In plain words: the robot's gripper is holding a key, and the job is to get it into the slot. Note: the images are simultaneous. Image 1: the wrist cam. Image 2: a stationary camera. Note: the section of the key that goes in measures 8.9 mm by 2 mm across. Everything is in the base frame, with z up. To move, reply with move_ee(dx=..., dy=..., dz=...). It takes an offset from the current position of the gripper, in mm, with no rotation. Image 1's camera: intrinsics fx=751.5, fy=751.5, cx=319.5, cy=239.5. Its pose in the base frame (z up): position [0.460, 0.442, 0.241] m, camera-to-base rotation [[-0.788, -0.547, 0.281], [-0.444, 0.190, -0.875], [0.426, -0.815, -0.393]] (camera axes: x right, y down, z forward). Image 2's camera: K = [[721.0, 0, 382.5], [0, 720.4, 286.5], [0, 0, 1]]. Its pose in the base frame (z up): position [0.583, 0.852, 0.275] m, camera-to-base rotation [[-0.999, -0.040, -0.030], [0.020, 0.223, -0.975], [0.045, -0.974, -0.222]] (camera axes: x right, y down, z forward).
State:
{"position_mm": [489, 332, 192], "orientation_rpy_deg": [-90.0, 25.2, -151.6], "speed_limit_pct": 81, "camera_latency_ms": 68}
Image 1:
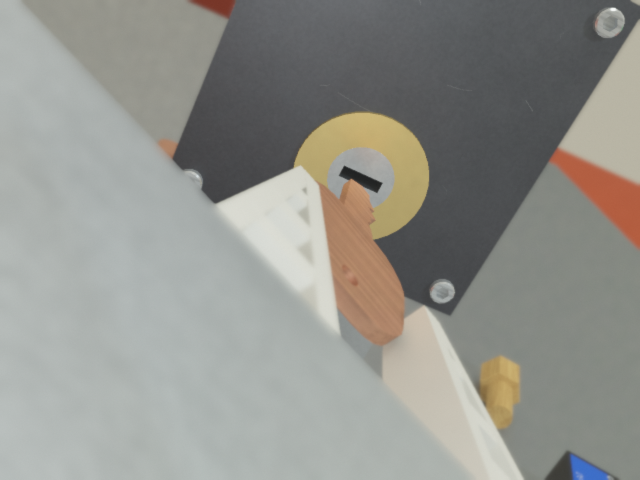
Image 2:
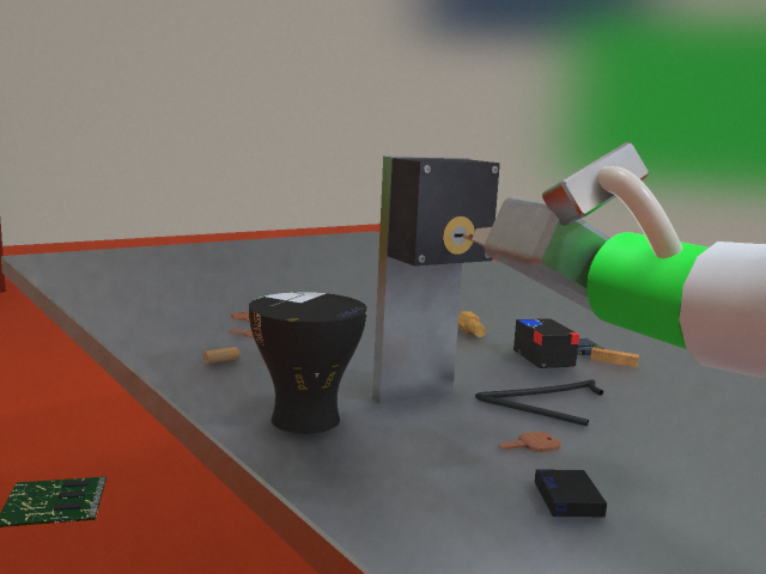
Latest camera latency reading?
68 ms
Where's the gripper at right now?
[489, 332, 192]
